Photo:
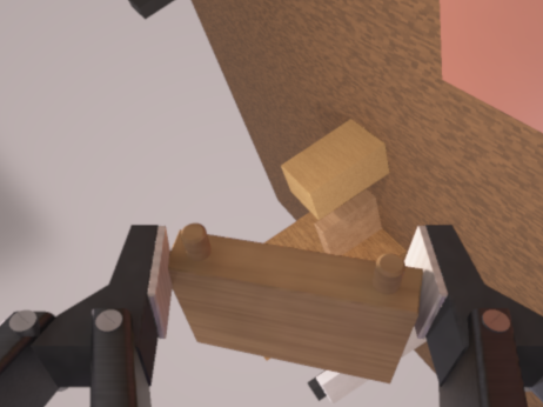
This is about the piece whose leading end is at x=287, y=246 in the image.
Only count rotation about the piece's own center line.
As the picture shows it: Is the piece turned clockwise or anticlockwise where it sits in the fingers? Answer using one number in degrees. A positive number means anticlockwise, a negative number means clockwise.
-15.6
